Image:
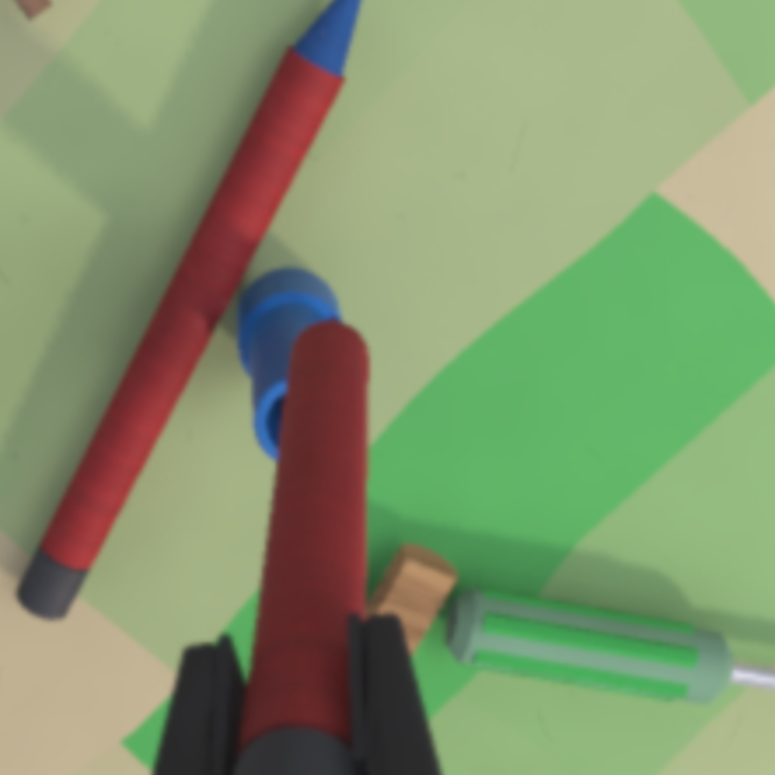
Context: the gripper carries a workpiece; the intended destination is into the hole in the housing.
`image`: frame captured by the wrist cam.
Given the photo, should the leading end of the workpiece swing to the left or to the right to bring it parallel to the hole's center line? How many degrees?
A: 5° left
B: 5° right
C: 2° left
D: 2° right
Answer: A

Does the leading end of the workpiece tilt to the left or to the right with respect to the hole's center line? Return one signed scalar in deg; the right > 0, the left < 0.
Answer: 5

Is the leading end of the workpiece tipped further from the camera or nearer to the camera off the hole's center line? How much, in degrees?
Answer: Nearer, 1°

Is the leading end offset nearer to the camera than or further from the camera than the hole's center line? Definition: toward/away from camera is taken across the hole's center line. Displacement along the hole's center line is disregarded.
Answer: Nearer
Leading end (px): (333, 318)
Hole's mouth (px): (303, 423)
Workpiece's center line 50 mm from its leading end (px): (323, 442)
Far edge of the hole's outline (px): (309, 457)
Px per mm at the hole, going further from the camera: 5.6
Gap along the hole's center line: 0.0 cm
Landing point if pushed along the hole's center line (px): (332, 317)
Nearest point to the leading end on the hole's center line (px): (303, 423)
